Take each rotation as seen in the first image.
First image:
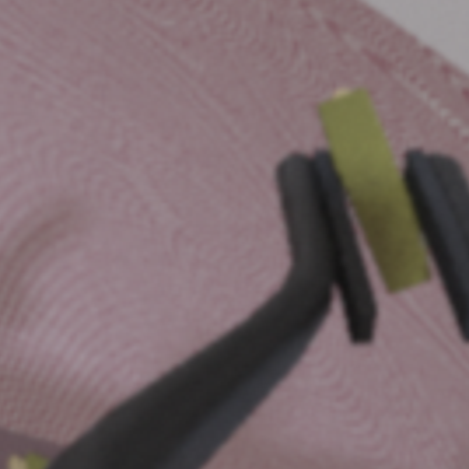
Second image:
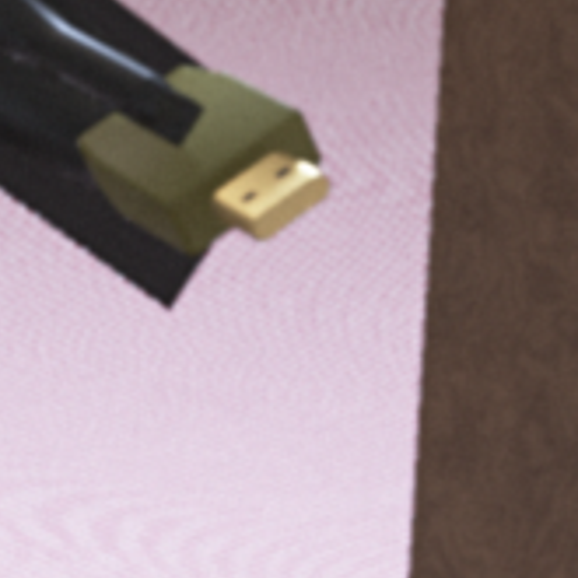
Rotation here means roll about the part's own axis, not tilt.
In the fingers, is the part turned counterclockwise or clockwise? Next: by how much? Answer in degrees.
Counterclockwise, 24.6°
